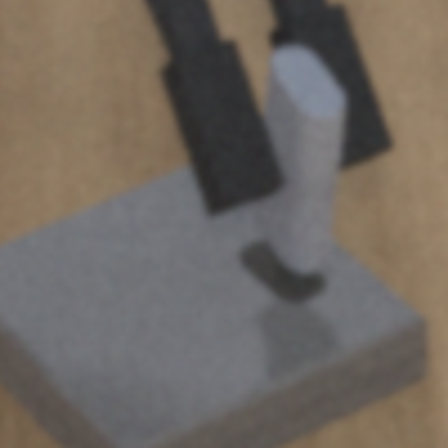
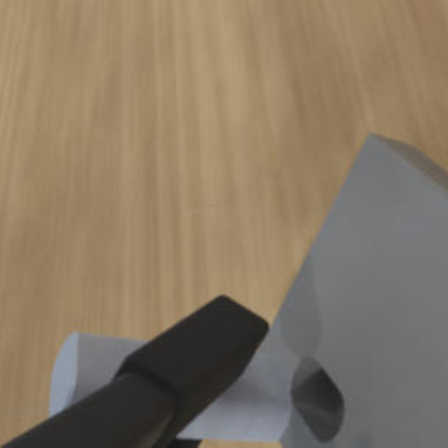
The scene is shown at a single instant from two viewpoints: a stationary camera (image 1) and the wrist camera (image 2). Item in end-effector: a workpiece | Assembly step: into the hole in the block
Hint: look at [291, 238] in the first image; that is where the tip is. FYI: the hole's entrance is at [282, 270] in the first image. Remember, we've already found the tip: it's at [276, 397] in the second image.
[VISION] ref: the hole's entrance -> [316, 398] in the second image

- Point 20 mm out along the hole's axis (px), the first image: [277, 146]
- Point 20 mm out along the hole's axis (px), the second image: [187, 400]
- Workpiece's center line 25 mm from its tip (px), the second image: [89, 381]
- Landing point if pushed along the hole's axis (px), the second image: [310, 397]
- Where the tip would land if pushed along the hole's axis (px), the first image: [292, 273]
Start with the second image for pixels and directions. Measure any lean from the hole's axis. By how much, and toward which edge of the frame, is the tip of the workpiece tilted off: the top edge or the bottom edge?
5° toward the bottom edge
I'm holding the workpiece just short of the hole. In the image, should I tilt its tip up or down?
Up
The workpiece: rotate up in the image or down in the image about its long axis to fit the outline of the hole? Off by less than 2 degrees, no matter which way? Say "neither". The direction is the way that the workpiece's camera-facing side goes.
Up
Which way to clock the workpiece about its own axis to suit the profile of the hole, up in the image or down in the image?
Up
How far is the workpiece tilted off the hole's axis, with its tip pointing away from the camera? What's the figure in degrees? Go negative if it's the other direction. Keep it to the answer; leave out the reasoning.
-9
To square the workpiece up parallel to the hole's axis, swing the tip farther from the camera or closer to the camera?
Farther
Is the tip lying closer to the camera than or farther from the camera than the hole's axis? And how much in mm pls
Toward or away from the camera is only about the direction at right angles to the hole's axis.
Farther, 1.6 mm
